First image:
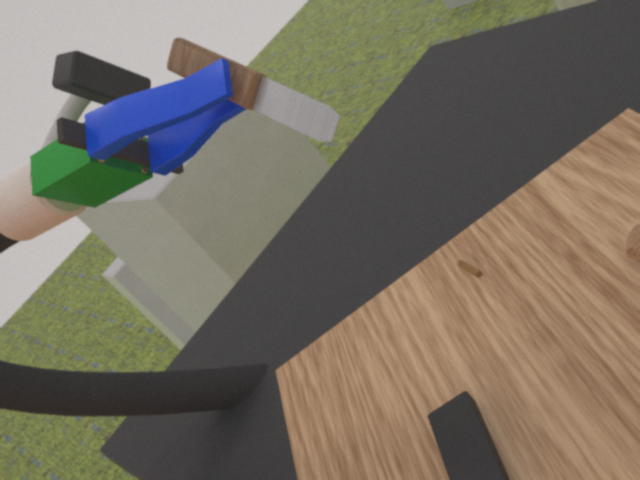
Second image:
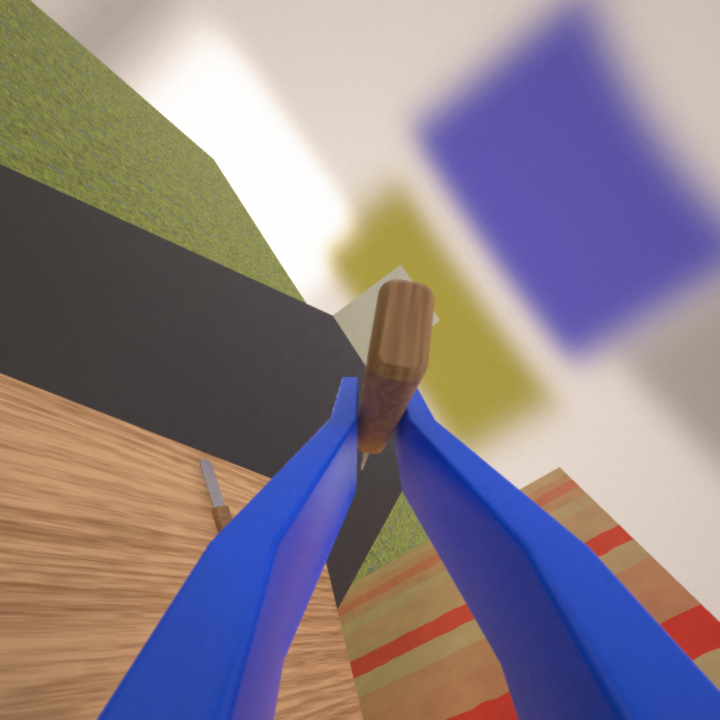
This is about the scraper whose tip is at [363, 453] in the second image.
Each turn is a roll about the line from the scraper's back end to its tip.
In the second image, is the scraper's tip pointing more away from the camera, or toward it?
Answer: Away
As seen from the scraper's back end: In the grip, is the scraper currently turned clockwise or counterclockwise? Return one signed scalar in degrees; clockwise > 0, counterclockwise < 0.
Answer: 8.5
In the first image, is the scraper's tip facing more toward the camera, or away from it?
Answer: Toward
